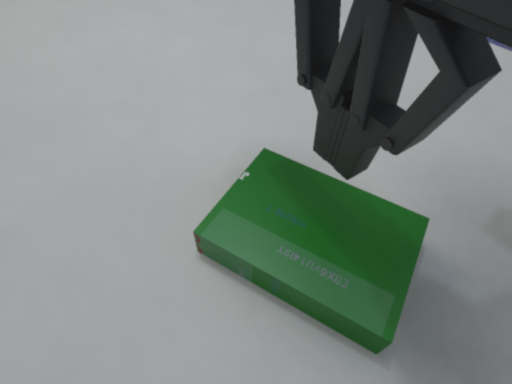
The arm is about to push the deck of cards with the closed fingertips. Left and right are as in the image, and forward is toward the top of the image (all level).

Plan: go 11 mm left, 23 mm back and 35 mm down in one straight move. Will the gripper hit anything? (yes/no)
yes
